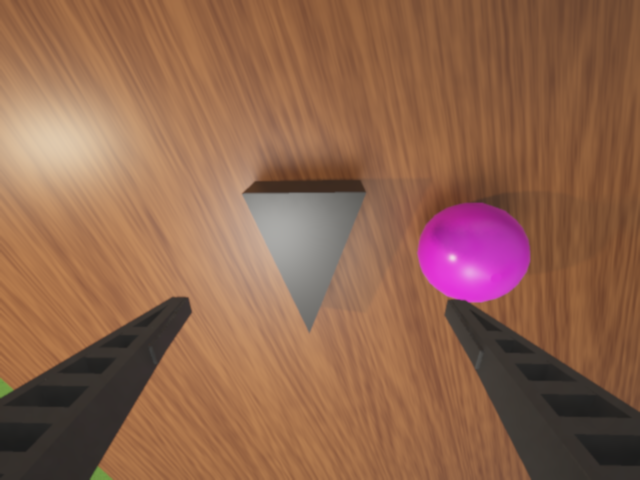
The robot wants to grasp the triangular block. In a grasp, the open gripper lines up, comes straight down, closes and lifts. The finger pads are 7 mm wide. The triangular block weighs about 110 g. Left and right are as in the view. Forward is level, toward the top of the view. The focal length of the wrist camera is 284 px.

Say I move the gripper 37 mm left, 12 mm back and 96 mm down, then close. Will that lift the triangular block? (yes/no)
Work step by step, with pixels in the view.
Open fingertips: [201, 232] and [334, 232]
Their height above the table: 15 mm
Way in: a finger hits the triangular block at [335, 248].
Answer: no

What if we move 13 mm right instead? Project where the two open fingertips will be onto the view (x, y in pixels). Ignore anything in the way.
[226, 305] and [482, 307]

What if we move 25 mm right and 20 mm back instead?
[263, 346] and [502, 349]

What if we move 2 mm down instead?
[193, 301] and [443, 304]

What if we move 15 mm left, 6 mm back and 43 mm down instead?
[201, 262] and [381, 263]
